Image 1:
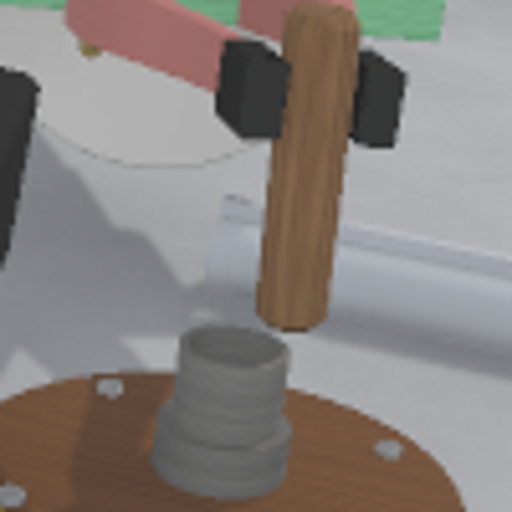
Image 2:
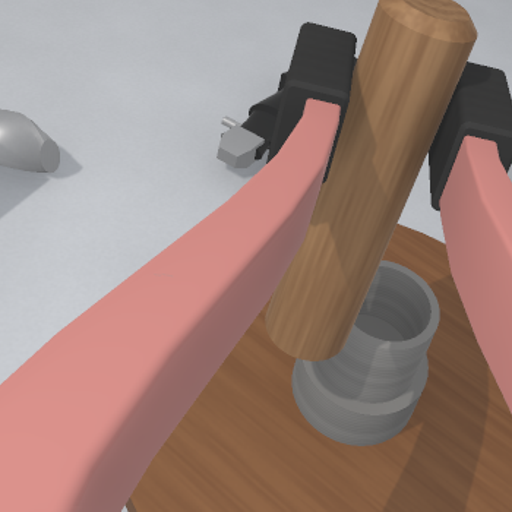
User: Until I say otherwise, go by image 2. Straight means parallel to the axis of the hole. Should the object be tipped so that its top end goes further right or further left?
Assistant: left

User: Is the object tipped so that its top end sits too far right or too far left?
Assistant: right

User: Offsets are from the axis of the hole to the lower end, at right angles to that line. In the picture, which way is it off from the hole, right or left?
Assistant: left

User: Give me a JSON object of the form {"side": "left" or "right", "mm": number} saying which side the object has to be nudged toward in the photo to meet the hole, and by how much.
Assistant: {"side": "right", "mm": 10}

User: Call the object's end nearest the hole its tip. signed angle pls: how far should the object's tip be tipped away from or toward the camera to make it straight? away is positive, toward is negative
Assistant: +5°

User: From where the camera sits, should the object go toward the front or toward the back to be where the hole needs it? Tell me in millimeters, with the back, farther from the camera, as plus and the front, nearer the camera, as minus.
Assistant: +12 mm

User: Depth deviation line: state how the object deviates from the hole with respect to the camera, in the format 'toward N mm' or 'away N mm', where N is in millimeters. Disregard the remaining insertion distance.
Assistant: toward 12 mm

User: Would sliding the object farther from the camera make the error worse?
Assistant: No
